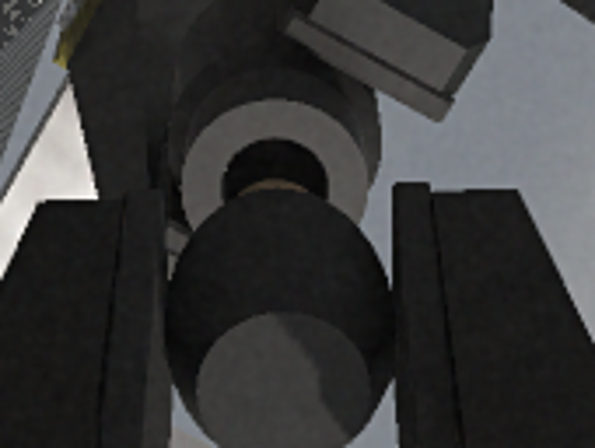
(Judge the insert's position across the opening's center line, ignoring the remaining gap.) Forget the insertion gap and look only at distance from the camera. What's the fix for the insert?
Move it away from the camera.
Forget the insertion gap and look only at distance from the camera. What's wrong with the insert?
Too close to the camera.
